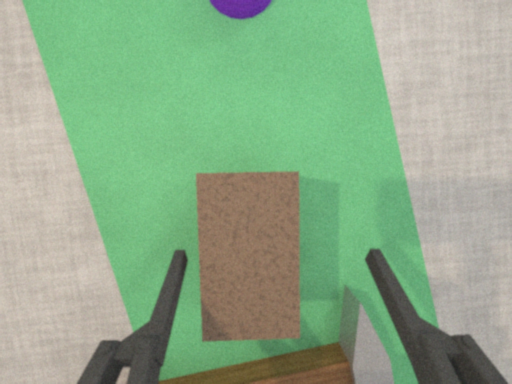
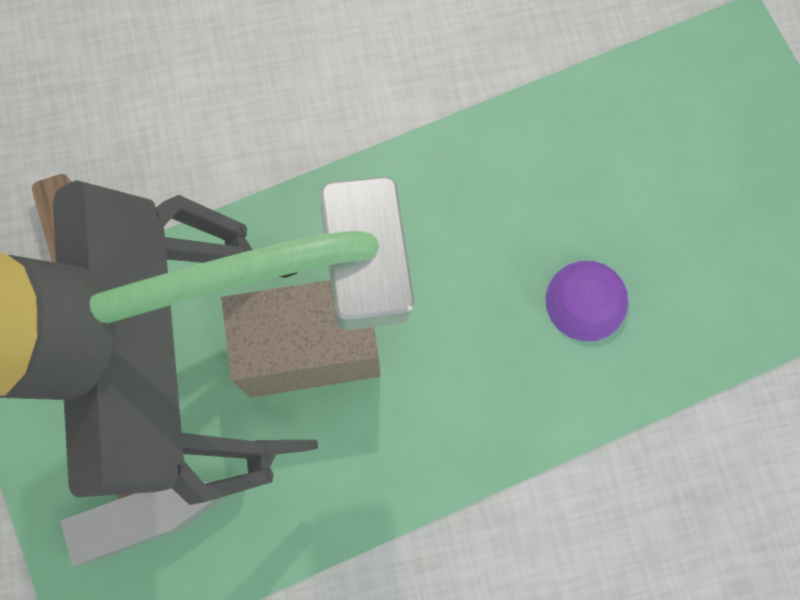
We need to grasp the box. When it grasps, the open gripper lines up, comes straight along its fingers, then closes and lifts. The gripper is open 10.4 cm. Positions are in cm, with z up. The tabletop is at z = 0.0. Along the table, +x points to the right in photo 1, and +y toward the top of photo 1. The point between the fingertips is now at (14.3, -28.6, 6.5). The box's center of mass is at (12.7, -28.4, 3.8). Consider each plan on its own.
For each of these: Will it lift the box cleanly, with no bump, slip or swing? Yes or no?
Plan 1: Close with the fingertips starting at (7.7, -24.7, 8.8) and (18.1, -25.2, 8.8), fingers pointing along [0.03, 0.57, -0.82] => No
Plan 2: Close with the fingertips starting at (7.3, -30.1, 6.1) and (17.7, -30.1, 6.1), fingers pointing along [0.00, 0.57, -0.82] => Yes
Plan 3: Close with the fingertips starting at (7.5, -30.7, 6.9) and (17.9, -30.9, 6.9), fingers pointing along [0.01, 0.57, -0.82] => Yes
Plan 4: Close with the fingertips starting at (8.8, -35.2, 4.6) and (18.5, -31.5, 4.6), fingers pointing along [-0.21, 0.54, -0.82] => No
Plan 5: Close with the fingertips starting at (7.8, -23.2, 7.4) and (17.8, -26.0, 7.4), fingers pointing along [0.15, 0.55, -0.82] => Yes
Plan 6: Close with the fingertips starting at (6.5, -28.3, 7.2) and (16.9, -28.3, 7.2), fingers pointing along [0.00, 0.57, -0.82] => Yes
